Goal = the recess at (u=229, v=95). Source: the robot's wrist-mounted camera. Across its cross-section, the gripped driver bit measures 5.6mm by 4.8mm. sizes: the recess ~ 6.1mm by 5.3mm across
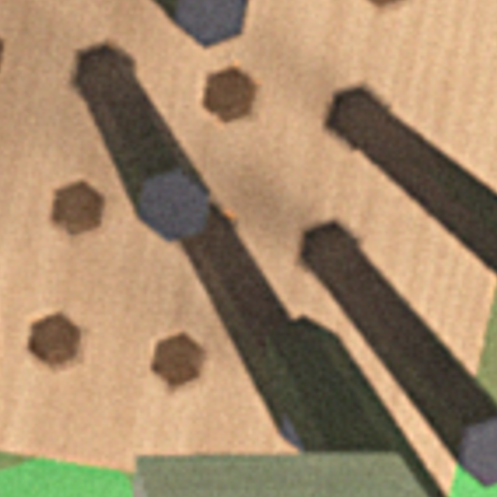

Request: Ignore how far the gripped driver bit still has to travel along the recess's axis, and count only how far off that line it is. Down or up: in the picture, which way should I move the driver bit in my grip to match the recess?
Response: up
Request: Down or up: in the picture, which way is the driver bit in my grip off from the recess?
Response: down
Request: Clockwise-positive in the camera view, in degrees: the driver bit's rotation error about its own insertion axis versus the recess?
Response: -10°
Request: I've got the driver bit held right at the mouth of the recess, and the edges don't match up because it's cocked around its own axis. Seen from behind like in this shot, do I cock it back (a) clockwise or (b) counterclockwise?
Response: a
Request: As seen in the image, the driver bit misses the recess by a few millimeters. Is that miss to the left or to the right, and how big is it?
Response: To the left, 4.9 mm
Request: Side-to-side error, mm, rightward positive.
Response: -4.9 mm
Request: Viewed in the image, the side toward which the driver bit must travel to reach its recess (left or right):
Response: Right
